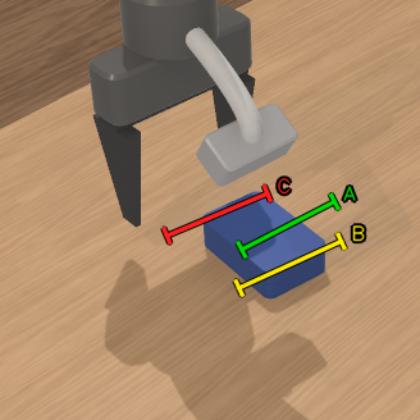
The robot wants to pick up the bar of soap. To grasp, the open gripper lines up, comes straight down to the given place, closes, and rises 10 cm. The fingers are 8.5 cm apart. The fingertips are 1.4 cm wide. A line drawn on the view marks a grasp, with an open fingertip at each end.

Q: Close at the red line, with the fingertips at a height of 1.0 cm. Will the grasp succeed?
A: No.
